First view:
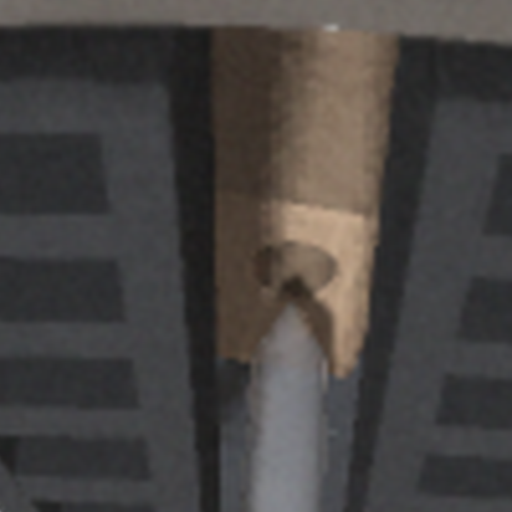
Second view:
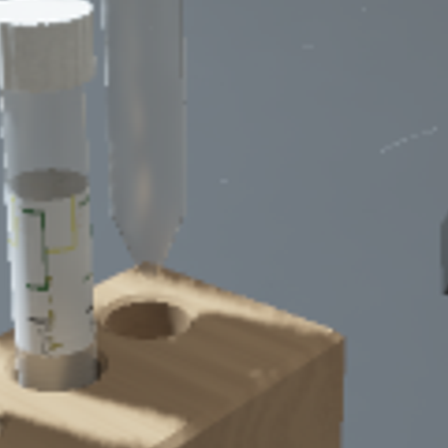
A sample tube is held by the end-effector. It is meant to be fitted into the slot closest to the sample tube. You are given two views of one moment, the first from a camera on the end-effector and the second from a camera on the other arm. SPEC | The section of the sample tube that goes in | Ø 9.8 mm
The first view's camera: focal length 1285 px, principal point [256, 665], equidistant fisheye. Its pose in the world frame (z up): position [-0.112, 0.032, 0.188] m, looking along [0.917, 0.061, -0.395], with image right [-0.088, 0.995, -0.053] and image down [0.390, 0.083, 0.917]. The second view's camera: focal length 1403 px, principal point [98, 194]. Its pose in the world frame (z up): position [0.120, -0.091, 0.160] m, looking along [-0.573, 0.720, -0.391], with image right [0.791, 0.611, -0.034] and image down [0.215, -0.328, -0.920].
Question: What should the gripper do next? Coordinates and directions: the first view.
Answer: It's lined up and straight, so slide it straight in.
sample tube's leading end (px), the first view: [291, 310]
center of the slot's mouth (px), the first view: [293, 273]
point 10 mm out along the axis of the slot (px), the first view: [290, 330]
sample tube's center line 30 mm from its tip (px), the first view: [282, 503]
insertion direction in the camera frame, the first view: [0.05, -0.92, 0.40]
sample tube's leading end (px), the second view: [148, 273]
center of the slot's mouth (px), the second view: [147, 315]
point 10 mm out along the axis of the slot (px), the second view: [146, 247]
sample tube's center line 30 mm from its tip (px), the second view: [144, 55]
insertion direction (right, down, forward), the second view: [0.03, 0.92, 0.39]
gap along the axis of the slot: 6.3 mm
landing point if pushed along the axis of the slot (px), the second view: [149, 316]
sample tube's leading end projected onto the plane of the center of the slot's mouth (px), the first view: [293, 275]
